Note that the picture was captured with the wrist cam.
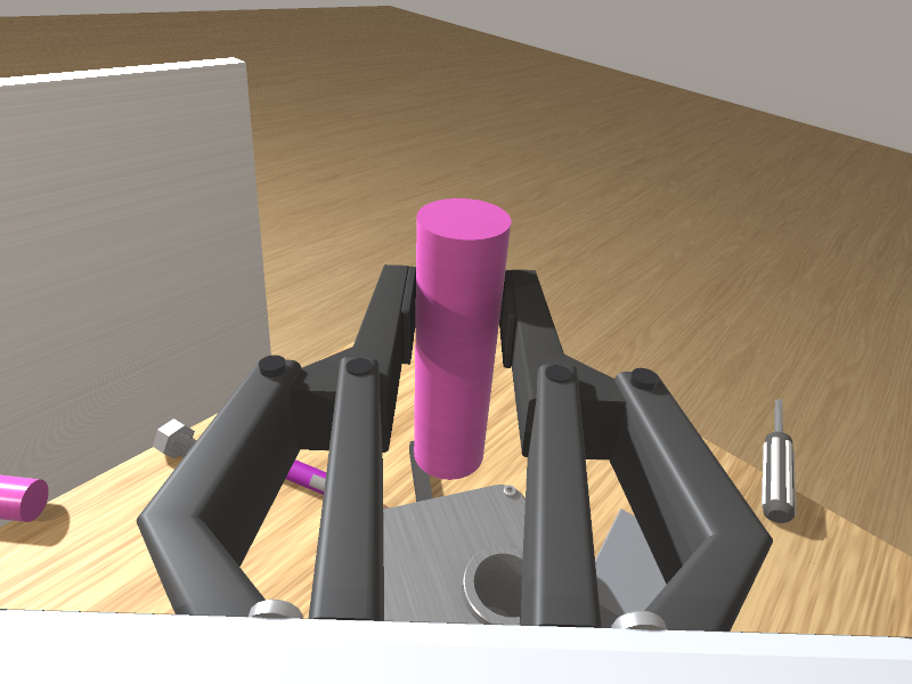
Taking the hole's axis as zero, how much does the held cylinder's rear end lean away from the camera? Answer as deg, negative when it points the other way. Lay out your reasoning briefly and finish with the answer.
If it were straight, the held cylinder would be seen about 42° from end-on
It's seen about 42° from end-on
Its rear end leans 42 - 42 = 0°
Answer: 0
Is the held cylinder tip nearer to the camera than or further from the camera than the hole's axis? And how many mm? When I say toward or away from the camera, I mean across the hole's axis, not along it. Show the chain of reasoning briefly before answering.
Lower end at (448, 452), hole at (507, 584)
Gap along the axis ≈ 38.3 mm
Pushed straight in, it lands at (435, 528)
Its miss has a component of 34.0 px further from the camera
Scale that way ≈ 2.68 px/mm
Offset = 34.0 / 2.68 = 12.7 mm
Answer: further, 12.7 mm
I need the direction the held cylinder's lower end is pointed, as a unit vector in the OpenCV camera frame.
[-0.05, 0.79, 0.61]
